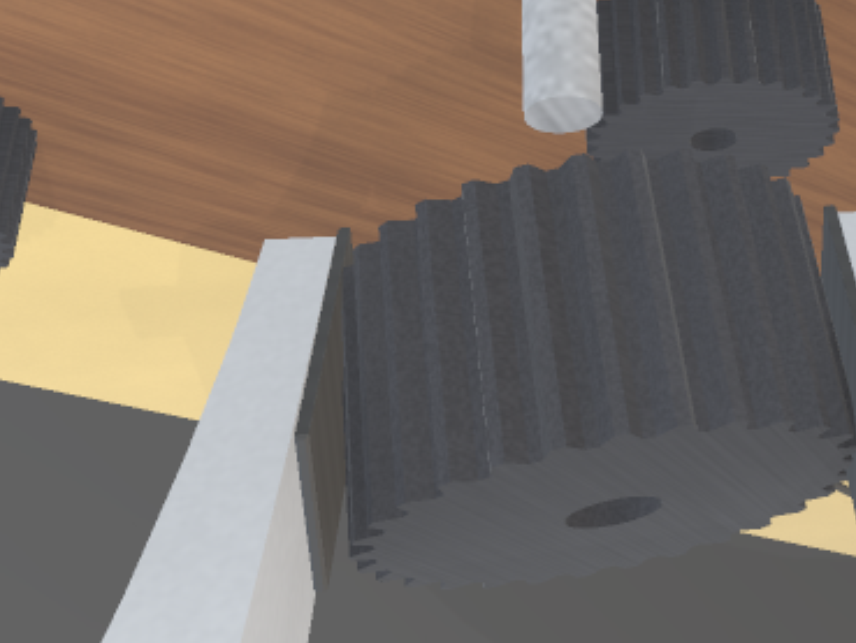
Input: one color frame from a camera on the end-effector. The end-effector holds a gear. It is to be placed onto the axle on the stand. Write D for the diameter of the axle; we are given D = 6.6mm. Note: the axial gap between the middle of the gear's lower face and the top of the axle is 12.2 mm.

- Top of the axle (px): [563, 114]
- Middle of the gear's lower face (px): [575, 258]
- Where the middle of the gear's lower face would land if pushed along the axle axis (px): [569, 116]
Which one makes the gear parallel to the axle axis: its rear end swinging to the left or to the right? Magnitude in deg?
Left, 6°
